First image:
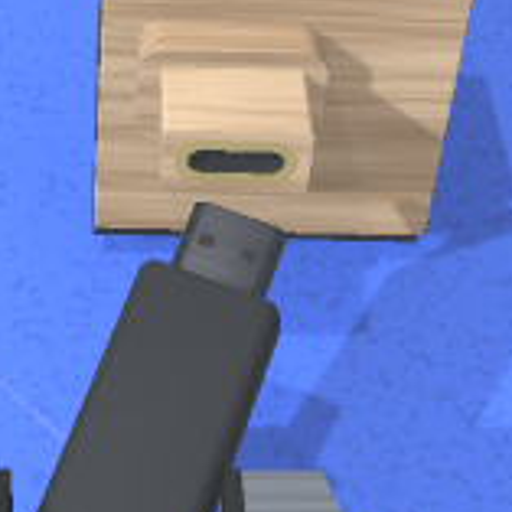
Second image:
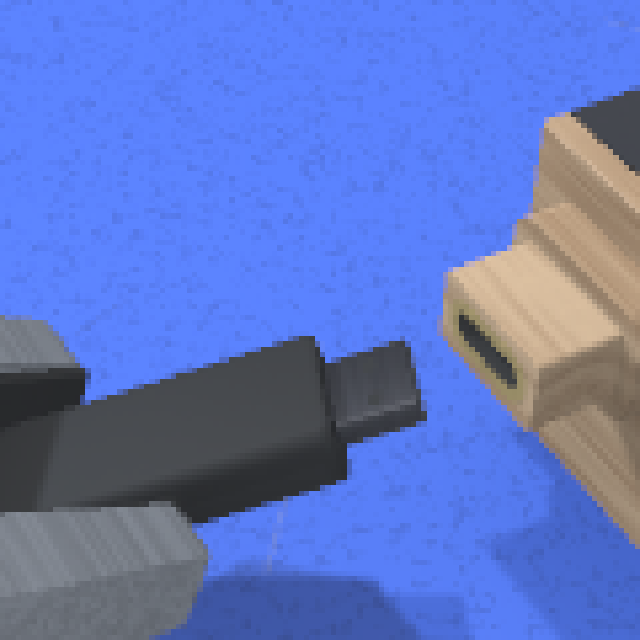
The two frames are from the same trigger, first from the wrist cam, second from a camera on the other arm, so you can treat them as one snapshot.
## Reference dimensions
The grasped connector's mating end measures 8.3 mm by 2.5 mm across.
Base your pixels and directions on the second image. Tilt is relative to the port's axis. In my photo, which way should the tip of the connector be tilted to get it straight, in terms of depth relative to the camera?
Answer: Away from the camera

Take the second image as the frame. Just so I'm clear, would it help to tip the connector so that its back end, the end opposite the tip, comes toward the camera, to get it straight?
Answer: Yes

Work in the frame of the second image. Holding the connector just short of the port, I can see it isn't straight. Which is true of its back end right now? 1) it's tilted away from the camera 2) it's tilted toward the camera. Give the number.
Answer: 1
